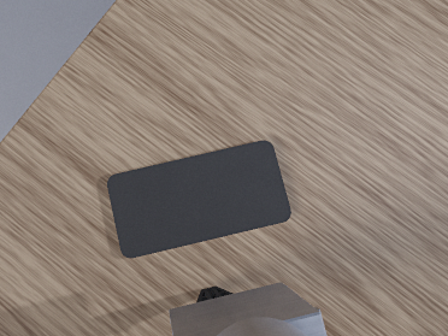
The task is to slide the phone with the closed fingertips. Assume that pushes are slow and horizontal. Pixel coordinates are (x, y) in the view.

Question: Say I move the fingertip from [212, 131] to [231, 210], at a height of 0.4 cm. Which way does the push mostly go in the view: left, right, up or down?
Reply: down

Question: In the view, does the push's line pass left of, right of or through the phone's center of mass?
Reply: Right of it

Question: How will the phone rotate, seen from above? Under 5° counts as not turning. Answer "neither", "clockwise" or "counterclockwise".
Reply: clockwise
